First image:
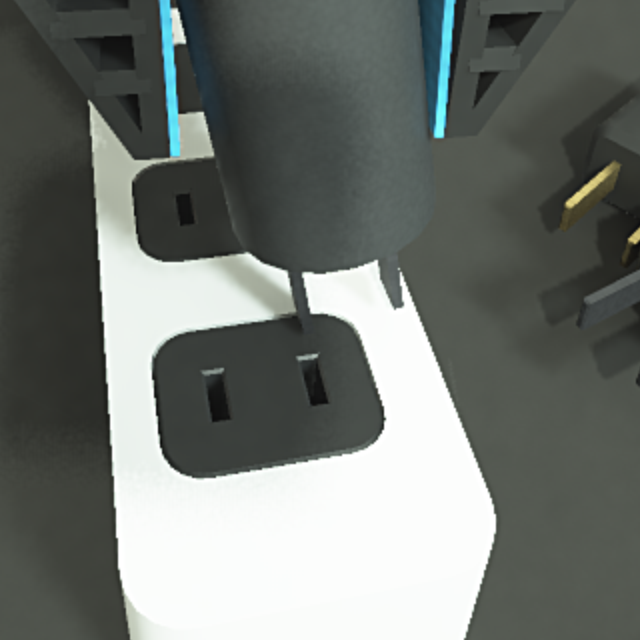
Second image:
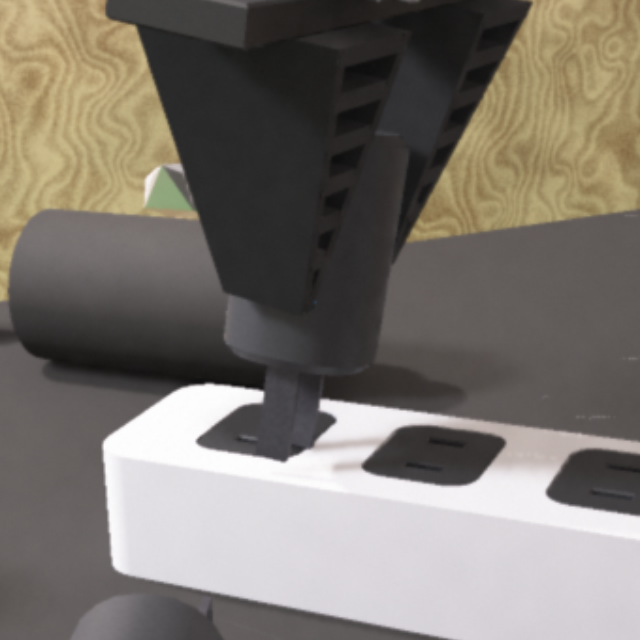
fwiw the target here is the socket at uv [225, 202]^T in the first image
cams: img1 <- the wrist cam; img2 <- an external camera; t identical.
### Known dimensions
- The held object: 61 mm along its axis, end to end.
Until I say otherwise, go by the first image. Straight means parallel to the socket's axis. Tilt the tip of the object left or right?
Left

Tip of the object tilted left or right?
Right

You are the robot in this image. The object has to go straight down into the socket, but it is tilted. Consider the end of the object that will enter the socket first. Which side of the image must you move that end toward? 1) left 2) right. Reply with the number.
1

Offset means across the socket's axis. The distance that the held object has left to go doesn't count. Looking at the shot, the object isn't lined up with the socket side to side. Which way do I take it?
Left

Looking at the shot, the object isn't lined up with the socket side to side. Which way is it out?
Right

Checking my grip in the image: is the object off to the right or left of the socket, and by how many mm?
Right, 18.7 mm

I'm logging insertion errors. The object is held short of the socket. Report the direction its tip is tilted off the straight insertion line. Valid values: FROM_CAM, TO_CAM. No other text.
TO_CAM

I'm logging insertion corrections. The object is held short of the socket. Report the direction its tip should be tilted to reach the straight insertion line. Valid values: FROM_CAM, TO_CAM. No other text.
FROM_CAM

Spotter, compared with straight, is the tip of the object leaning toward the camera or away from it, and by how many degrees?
Toward the camera, 3°

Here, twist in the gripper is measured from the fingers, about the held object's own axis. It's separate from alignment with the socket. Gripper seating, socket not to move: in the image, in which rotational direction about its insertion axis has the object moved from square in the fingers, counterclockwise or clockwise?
Counterclockwise

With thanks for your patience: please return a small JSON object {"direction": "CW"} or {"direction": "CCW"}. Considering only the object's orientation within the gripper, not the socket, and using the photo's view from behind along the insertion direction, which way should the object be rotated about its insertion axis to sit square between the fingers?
{"direction": "CW"}

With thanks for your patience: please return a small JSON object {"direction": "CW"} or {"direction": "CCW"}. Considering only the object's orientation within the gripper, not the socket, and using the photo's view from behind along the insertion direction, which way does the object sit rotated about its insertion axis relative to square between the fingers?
{"direction": "CCW"}

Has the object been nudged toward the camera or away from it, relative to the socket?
Toward it

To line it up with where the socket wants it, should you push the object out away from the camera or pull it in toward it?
Push out
